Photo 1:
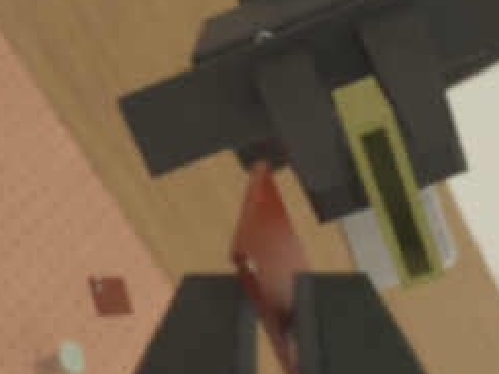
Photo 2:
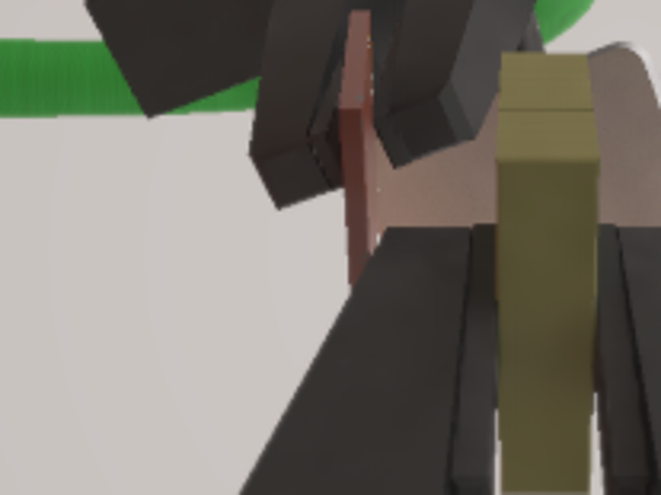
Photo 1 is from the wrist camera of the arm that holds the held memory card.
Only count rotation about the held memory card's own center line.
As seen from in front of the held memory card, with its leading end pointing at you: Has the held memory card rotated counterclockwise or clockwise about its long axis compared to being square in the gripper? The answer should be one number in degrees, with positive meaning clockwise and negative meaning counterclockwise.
+22
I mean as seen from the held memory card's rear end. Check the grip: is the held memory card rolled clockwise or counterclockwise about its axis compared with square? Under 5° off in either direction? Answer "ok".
counterclockwise
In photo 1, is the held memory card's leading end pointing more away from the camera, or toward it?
away
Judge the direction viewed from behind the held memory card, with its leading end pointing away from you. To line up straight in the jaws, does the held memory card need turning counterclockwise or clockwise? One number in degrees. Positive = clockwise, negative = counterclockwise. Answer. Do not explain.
+22
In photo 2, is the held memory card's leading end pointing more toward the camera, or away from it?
toward
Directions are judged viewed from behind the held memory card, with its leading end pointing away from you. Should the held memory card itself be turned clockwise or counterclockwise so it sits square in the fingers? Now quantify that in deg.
22° clockwise
